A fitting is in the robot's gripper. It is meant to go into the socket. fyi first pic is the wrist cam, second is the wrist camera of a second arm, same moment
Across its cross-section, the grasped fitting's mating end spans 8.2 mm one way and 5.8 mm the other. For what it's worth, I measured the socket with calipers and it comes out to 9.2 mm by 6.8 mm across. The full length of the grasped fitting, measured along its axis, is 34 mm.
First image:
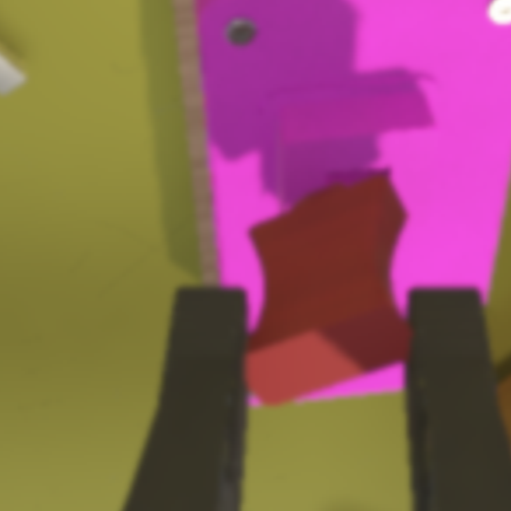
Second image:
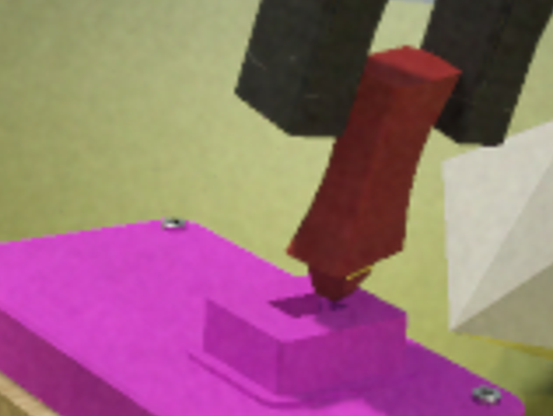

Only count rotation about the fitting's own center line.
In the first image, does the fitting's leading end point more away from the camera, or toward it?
away
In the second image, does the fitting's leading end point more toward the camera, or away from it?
away
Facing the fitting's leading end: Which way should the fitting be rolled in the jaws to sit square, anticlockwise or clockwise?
anticlockwise
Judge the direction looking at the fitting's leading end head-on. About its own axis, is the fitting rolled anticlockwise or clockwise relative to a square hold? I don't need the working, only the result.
clockwise
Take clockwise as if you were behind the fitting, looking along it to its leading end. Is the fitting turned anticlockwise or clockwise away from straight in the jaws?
anticlockwise
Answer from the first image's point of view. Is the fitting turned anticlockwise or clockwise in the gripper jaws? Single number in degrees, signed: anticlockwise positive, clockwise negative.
+25
